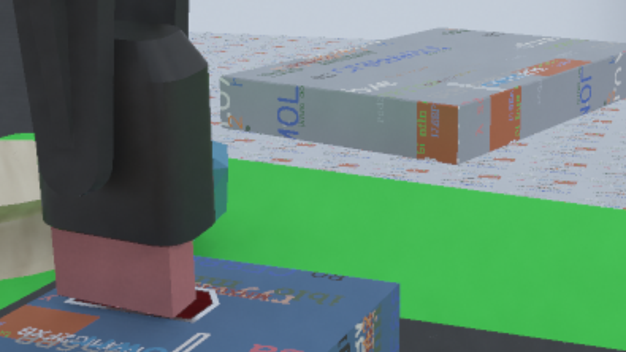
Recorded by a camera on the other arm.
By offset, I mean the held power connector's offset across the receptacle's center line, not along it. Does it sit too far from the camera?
No.

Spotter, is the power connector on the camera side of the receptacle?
Yes

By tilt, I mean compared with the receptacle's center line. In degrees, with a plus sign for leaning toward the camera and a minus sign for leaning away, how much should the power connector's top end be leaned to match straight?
-6°

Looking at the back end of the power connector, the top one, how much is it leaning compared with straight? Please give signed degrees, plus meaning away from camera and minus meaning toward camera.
-6°

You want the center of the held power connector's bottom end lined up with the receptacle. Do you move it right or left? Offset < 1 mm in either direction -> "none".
Right

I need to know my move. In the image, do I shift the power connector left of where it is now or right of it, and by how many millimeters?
Right of it, 3 mm

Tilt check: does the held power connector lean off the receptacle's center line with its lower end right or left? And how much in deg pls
Right, 1°

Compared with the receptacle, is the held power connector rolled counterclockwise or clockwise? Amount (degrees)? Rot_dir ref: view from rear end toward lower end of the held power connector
Clockwise, 1°
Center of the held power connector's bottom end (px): [134, 291]
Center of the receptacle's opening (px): [150, 297]
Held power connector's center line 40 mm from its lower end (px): [118, 78]
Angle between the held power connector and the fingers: 11°
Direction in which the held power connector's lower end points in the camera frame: [0.02, 0.95, 0.32]
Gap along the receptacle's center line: 2 mm
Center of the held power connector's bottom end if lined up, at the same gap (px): [149, 285]
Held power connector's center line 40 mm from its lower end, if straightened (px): [124, 72]
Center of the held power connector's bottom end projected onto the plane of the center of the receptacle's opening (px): [134, 304]
